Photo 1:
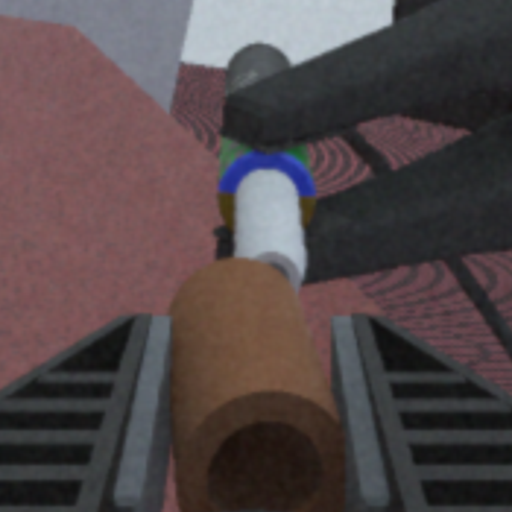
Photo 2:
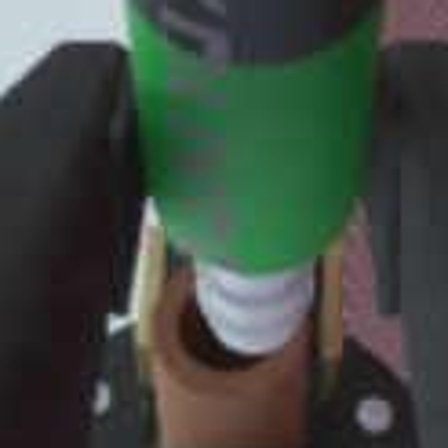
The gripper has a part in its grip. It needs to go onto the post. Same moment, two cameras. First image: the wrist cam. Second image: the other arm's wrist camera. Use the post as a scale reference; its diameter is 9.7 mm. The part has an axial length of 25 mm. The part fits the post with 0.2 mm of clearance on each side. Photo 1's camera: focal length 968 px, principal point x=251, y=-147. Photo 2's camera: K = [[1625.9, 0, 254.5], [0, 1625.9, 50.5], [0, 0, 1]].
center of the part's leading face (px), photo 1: x=234, y=324
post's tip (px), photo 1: x=271, y=280
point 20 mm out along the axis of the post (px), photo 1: x=276, y=369
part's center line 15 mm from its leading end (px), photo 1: x=250, y=405
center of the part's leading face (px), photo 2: x=228, y=324
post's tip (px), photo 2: x=254, y=311
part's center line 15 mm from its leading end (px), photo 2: x=230, y=391
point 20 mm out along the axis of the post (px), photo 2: x=254, y=385
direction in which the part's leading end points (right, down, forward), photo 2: [0.00, -0.60, -0.80]
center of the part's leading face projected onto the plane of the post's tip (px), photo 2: x=226, y=260
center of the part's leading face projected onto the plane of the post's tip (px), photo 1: x=235, y=259
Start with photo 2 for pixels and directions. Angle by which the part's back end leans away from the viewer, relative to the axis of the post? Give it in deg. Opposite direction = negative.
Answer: -7
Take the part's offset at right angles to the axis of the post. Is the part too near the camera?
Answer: No
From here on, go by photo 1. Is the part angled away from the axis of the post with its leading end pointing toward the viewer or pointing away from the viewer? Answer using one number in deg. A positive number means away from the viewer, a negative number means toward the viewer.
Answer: -1
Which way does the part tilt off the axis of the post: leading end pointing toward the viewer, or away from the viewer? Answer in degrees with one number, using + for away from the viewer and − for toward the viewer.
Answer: -1
